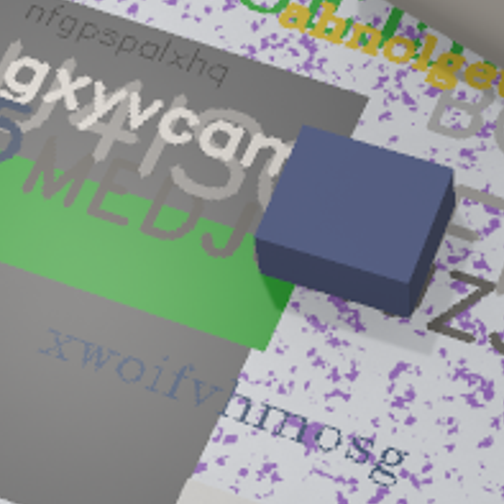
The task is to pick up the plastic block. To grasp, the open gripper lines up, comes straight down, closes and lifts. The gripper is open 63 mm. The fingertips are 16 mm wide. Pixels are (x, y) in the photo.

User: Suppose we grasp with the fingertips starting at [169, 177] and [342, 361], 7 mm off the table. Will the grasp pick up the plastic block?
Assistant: No.
